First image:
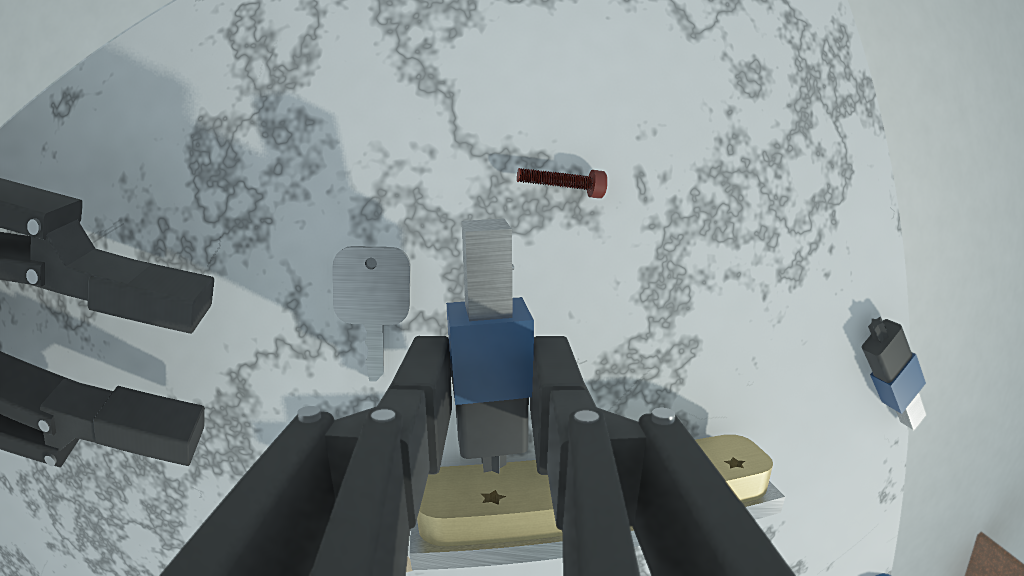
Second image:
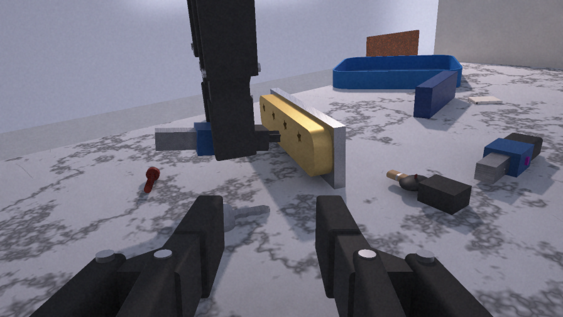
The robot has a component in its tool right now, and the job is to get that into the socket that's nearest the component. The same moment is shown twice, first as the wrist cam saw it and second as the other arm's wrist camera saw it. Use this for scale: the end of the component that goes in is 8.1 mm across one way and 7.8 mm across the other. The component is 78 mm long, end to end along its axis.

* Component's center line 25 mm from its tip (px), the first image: [491, 402]
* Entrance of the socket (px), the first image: [492, 497]
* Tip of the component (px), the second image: [279, 137]
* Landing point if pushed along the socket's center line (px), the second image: [298, 133]
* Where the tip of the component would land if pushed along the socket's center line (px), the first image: [494, 501]
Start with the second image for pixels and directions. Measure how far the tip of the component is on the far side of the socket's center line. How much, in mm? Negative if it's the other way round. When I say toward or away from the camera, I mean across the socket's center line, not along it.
0
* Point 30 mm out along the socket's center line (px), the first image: [490, 420]
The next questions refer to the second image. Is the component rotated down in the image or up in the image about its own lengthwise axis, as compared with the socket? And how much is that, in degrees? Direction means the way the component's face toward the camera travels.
2° up
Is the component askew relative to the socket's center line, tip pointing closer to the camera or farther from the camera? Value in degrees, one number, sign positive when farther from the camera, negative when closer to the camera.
4
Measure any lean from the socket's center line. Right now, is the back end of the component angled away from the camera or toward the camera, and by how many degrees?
Toward the camera, 4 degrees
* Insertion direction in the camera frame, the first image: [0.02, 0.98, 0.22]
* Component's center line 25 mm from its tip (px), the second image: [242, 137]
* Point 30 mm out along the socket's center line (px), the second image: [256, 144]
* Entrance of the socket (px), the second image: [299, 137]
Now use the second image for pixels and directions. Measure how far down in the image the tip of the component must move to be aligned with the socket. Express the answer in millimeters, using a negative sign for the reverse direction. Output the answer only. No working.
2
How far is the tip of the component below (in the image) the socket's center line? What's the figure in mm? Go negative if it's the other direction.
-2
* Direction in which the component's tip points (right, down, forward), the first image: [0.02, 0.93, 0.36]
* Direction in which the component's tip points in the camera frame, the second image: [0.95, -0.04, 0.32]
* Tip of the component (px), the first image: [493, 466]
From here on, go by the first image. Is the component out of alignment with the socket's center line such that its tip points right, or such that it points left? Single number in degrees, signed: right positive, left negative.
0
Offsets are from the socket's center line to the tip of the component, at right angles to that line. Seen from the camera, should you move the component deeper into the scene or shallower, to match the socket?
Deeper
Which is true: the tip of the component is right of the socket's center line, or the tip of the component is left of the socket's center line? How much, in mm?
1 mm right
